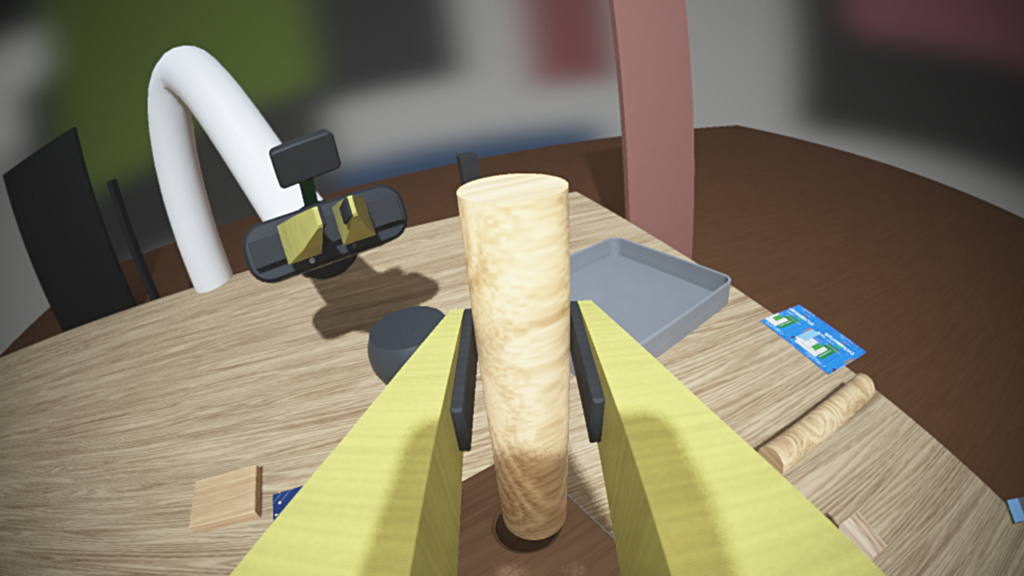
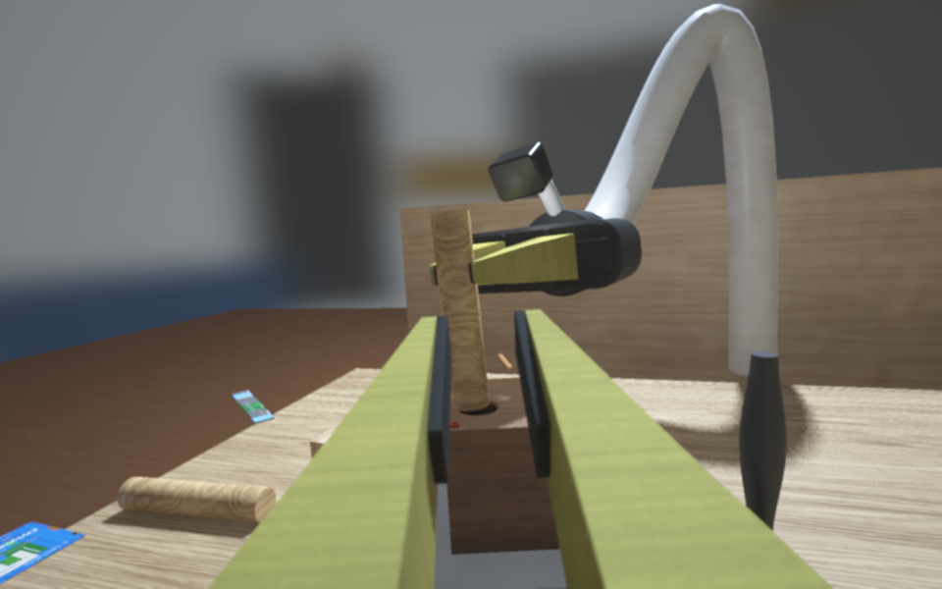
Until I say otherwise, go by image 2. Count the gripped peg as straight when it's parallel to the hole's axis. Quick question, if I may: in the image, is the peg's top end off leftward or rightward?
It is off 3° leftward.

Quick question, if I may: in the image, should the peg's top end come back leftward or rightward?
It should come back 3° rightward.

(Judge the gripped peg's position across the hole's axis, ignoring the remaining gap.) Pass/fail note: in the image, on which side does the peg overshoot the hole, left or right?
Left

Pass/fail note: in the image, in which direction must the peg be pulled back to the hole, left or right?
Right

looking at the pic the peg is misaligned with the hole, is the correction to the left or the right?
to the right

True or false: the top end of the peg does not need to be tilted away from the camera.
True

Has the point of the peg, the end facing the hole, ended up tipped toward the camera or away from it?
Toward the camera

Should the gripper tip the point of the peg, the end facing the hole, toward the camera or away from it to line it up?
Away from it
